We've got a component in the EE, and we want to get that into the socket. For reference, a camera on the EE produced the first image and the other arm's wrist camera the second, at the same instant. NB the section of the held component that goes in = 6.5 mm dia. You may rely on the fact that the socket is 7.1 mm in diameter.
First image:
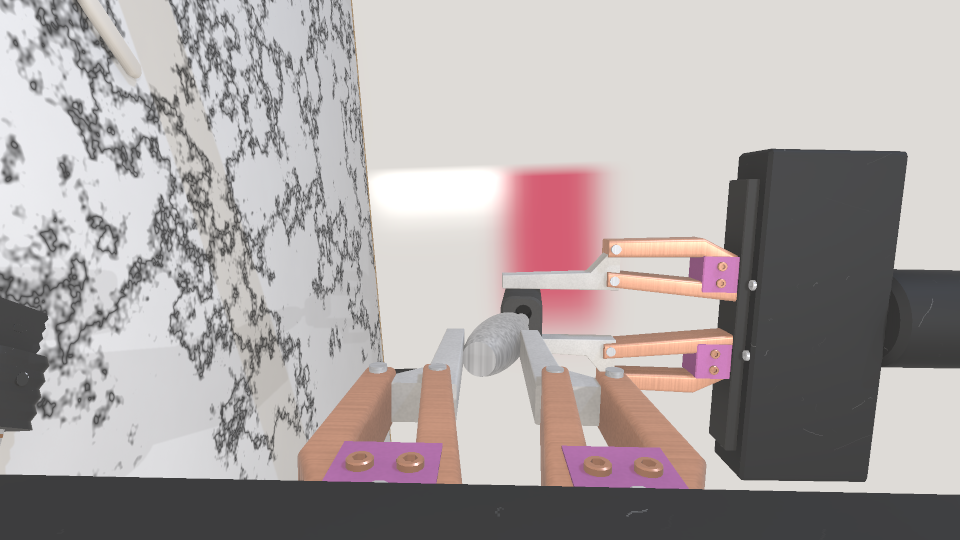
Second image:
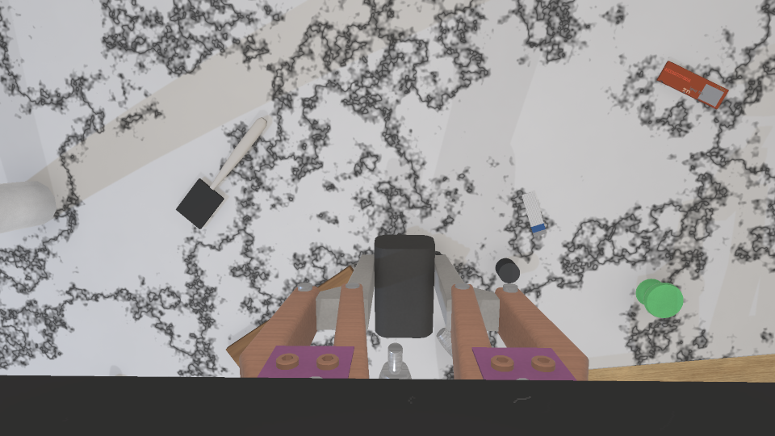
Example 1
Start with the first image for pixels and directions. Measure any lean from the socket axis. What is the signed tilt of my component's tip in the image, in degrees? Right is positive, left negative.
13°

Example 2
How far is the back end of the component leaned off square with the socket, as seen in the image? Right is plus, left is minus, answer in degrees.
-13°

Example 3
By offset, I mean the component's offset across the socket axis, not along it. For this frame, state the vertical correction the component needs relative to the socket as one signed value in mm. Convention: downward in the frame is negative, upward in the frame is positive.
+1 mm

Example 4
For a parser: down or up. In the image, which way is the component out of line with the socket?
down
